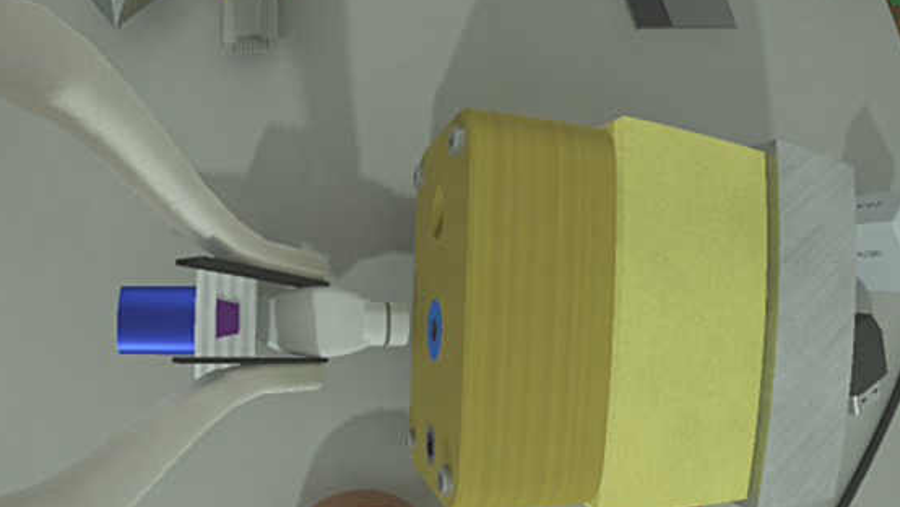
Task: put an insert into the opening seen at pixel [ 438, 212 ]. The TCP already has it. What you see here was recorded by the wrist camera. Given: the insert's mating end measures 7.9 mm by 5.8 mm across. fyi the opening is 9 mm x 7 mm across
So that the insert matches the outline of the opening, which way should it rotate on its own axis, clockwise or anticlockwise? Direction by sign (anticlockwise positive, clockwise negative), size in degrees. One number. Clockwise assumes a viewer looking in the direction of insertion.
-5
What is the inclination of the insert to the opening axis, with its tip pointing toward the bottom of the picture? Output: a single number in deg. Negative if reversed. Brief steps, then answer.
Tip at (405, 324)
50 mm back along its center line: (134, 319)
If it were straight, that would be at (137, 320)
The difference has a component of 2.0 px toward the top of the picture
At about 5.54 px/mm, that's 2.0 / 5.54 = 0.4 mm
Its rear end leans asin(0.4 / 50) = 0° that way
=> 0
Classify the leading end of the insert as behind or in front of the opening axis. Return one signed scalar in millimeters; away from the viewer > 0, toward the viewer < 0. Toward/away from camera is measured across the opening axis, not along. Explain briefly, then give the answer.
Tip at (405, 324), opening at (438, 212)
Gap along the axis ≈ 2.1 mm
Pushed straight in, it lands at (416, 324)
Its miss has a component of 16.0 px away from the viewer
Scale that way ≈ 1.26 px/mm
Offset = 16.0 / 1.26 = 12.7 mm
=> 12.7
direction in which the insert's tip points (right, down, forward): [0.96, 0.01, 0.28]
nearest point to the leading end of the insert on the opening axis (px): (425, 212)
